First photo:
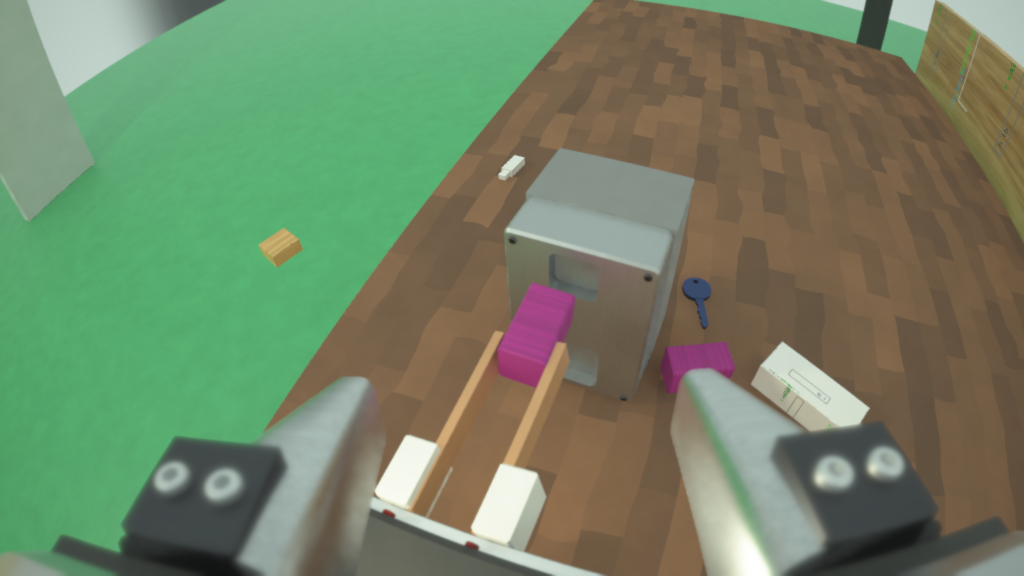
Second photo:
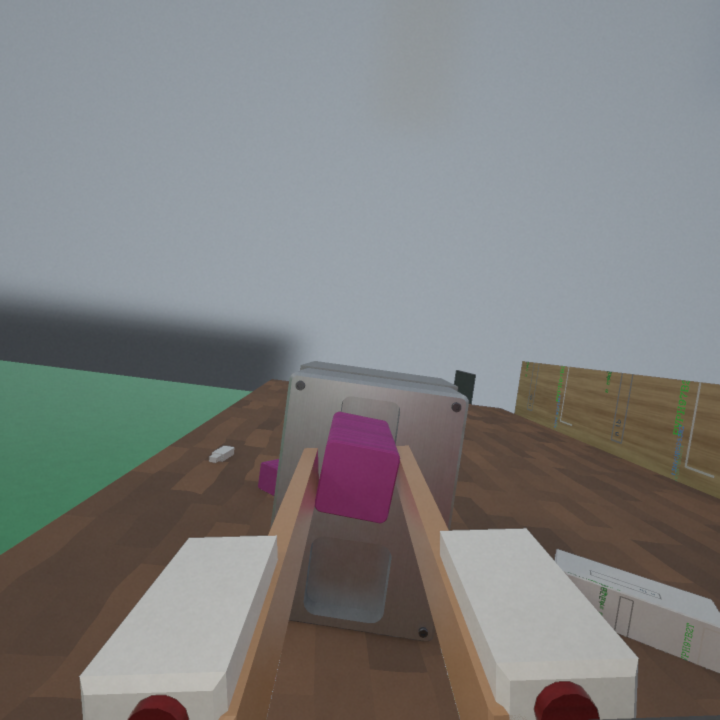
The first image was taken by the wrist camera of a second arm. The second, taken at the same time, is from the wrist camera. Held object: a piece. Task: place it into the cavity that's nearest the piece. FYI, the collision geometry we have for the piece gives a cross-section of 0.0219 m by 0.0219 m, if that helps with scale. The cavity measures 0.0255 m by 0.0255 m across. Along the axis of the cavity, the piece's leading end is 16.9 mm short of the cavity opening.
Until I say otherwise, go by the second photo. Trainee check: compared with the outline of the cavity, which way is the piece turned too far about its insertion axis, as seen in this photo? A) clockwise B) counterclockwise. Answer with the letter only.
A
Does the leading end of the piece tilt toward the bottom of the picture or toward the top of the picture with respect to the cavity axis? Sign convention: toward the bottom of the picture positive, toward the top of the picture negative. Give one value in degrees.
-2
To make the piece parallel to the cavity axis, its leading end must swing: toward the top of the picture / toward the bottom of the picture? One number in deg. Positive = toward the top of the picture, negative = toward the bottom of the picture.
-2
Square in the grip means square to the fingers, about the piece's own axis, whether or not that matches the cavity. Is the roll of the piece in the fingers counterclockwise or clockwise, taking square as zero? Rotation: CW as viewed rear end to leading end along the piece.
Clockwise
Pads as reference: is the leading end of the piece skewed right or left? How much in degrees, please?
0°
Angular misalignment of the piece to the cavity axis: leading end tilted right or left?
Left
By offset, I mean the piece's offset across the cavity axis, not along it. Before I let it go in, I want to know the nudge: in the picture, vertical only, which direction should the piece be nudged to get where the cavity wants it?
Up
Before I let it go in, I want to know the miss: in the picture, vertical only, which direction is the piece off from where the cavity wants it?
Down
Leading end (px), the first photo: (552, 303)
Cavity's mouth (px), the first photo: (573, 278)
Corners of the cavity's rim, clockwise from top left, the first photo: (548, 251), (599, 266), (596, 303), (548, 289)
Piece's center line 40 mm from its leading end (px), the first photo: (521, 370)
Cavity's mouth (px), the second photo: (368, 428)
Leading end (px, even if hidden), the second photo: (356, 442)
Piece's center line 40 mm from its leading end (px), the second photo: (357, 482)
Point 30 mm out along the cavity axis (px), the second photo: (367, 446)
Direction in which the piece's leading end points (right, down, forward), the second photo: [-0.01, -0.08, 1.00]
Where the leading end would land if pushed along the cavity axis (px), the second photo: (358, 433)
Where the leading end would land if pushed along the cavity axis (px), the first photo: (565, 279)
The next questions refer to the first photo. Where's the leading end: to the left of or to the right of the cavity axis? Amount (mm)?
Left, 3.0 mm
